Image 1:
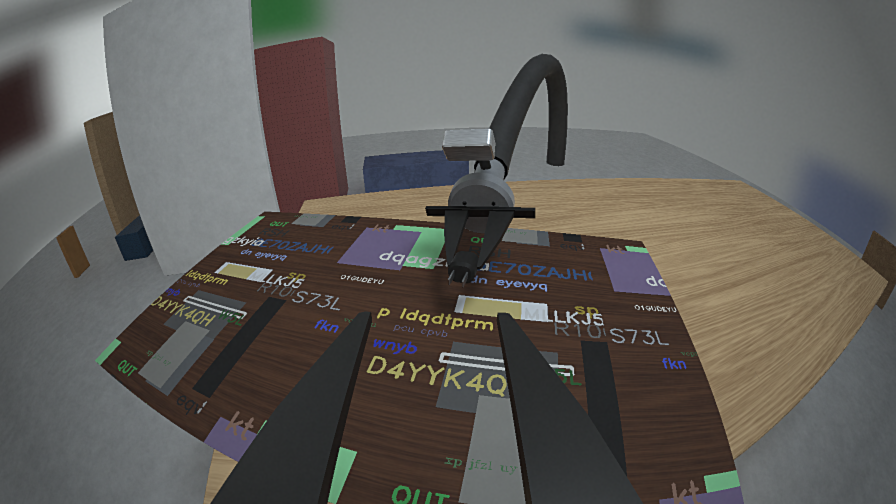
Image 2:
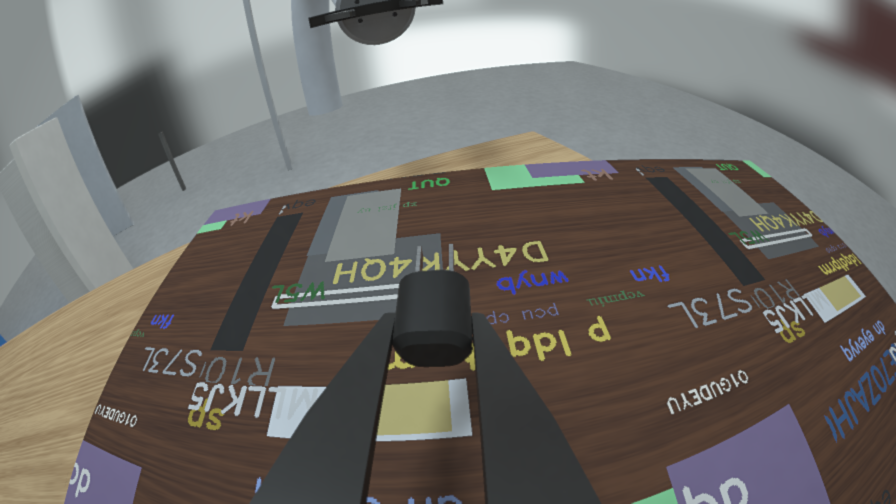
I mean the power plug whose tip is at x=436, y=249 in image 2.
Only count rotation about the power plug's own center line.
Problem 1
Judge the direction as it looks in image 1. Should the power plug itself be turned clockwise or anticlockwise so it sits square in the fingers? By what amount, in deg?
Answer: Anticlockwise, 5 deg
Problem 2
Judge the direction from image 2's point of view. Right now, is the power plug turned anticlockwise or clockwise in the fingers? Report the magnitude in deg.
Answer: Anticlockwise, 5 deg
